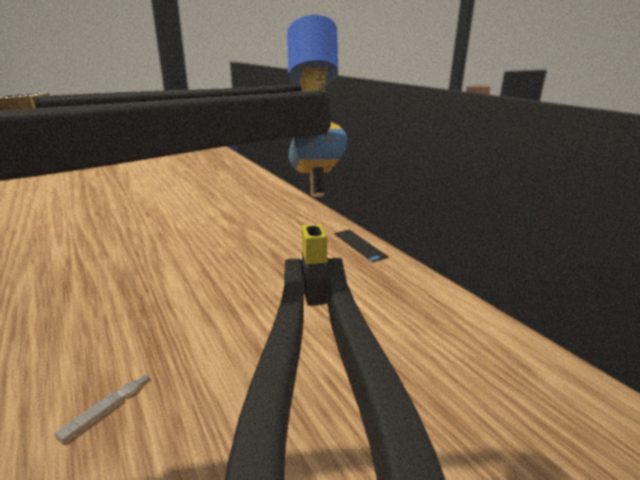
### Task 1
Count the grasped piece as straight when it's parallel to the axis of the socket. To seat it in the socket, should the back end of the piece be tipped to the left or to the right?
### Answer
right
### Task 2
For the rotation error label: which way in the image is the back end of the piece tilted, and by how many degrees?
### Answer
Left, 2°
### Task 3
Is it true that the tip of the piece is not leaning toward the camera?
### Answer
No
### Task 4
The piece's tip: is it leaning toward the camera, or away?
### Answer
toward
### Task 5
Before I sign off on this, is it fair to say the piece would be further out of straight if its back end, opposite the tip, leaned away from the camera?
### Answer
Yes
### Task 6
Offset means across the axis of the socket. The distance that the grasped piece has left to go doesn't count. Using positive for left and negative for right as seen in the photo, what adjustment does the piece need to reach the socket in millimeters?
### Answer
+2 mm
